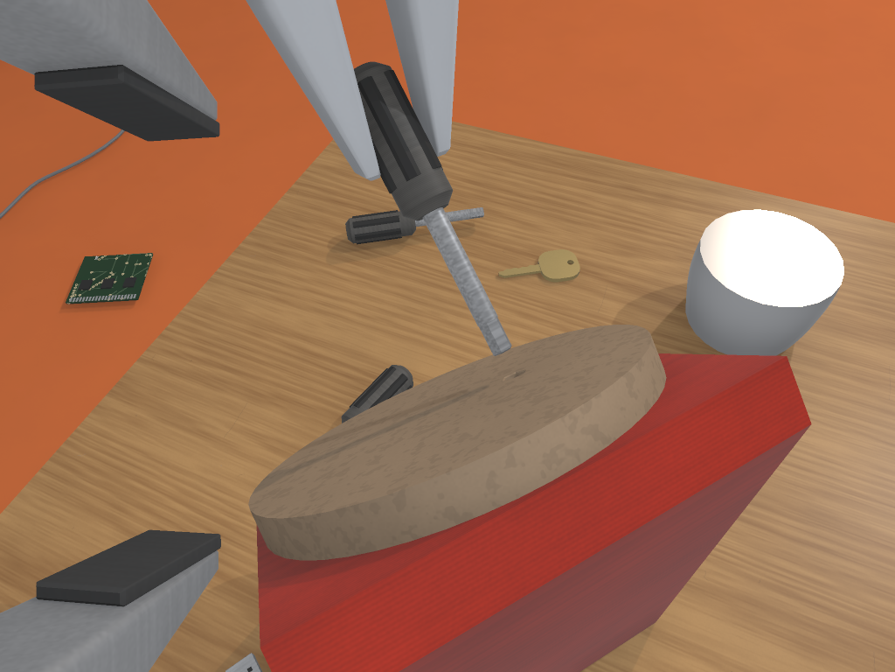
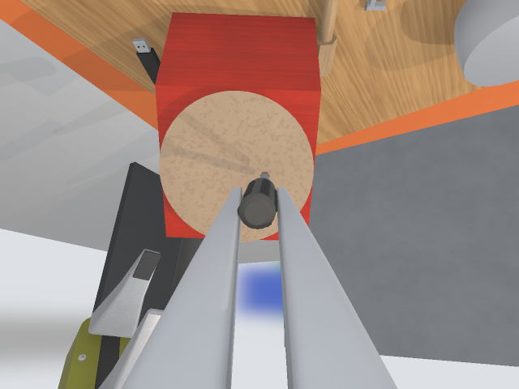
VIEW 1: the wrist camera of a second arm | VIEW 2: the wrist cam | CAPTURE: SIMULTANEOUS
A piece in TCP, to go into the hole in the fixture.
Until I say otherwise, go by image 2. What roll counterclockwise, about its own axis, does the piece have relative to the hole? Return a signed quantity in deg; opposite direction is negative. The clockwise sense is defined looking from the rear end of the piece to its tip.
2

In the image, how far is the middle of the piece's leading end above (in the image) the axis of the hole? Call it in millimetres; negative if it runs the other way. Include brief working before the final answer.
Tip at [265, 177], hole at [264, 176]
Gap along the axis ≈ 7.6 mm
Pushed straight in, it lands at [264, 174]
Its miss has a component of 1.2 px up in the image
Scale that way ≈ 1.25 px/mm
Offset = 1.2 / 1.25 = 1.0 mm
Final answer: 1.0

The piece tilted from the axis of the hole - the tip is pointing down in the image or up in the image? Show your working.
Tip at [265, 177]
50 mm back along its center line: [261, 192]
If it were straight, that would be at [266, 197]
The difference has a component of 4.9 px up in the image
At about 1.65 px/mm, that's 4.9 / 1.65 = 3.0 mm
Its rear end leans asin(3.0 / 50) = 3° that way, so its tip points down in the image
Final answer: down

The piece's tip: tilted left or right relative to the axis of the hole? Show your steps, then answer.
Tip at [265, 177]
50 mm back along its center line: [261, 192]
If it were straight, that would be at [266, 197]
The difference has a component of 5.2 px left
At about 1.73 px/mm, that's 5.2 / 1.73 = 3.0 mm
Its rear end leans asin(3.0 / 50) = 3° that way, so its tip points right
Final answer: right
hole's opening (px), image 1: [514, 375]
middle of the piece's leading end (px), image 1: [503, 351]
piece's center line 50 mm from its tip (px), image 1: [426, 199]
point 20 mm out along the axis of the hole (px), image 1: [488, 313]
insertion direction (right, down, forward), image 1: [0.39, 0.92, 0.10]
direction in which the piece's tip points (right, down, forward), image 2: [0.06, -0.24, 0.97]
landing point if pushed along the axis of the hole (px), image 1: [512, 375]

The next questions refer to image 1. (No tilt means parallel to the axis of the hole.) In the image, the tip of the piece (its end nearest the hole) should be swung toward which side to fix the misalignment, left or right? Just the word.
left

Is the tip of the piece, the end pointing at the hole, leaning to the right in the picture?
Yes
